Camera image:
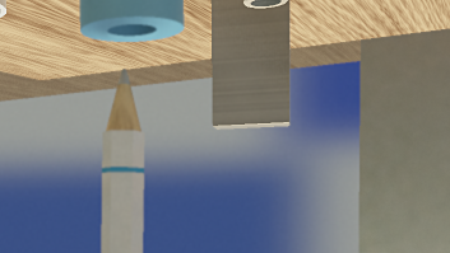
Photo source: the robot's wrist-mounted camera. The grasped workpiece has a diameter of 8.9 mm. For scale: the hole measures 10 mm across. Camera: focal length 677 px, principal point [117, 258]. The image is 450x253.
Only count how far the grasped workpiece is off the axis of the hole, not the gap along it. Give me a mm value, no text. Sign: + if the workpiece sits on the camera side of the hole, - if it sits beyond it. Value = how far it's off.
-4.4

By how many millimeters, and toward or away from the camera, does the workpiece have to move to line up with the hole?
4.4 mm toward the camera.

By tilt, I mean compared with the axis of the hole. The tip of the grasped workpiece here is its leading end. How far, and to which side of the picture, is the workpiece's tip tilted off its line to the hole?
2° to the right

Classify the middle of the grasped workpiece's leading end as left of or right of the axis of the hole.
Left

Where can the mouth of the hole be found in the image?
[132, 30]

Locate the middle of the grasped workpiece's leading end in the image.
[124, 69]

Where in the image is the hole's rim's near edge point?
[132, 24]

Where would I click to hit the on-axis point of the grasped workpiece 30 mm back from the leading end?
[122, 212]

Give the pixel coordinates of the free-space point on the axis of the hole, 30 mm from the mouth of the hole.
[135, 179]

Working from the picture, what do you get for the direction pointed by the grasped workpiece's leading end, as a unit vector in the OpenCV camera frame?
[0.01, -1.00, -0.08]

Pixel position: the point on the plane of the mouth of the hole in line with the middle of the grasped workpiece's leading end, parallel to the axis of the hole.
[123, 35]
